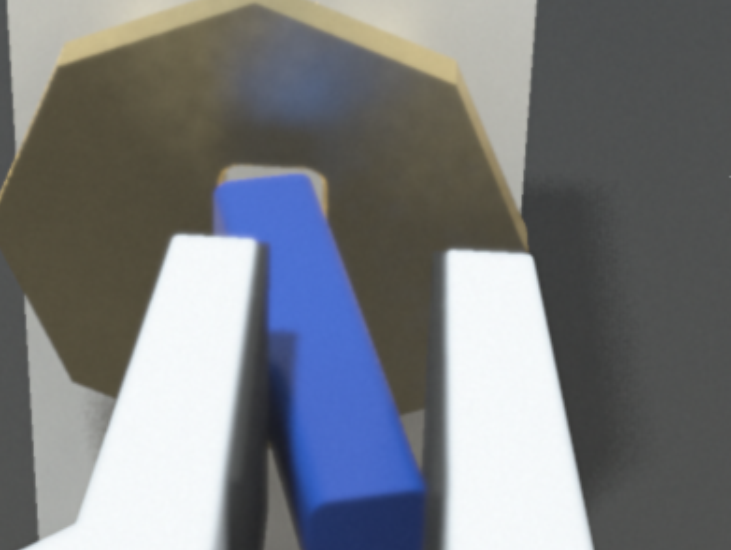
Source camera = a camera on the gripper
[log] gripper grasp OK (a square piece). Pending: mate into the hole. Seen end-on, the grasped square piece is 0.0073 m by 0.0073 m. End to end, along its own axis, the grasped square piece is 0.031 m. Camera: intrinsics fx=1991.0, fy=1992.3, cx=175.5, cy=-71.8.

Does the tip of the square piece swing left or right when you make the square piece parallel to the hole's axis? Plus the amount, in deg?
right, 16°

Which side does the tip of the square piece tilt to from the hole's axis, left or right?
left

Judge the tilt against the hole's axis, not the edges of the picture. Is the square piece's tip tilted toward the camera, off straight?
Yes.

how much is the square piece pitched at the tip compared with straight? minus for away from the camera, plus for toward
+2°

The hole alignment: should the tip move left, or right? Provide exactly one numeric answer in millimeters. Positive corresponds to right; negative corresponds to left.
+0.6

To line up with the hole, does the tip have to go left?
no

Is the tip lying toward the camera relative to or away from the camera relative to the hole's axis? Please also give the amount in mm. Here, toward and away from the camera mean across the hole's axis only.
toward, 2.5 mm

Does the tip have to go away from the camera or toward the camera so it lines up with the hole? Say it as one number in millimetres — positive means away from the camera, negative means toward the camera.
+2.5

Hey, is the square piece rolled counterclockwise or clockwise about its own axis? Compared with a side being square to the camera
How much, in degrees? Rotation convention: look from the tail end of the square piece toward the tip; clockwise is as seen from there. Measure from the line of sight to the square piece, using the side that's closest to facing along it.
clockwise, 15°

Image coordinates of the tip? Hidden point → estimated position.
[263, 217]

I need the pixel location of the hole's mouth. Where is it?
[272, 212]

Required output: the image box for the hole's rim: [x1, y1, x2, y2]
[222, 167, 322, 256]

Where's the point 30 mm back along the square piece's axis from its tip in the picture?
[363, 523]

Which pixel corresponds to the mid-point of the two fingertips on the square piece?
[347, 385]

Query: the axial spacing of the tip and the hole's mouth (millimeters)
4.5 mm

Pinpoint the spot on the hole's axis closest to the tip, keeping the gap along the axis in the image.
[267, 246]

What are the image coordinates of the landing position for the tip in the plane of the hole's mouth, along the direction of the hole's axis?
[267, 183]

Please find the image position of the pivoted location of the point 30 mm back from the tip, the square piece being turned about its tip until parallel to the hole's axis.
[224, 503]
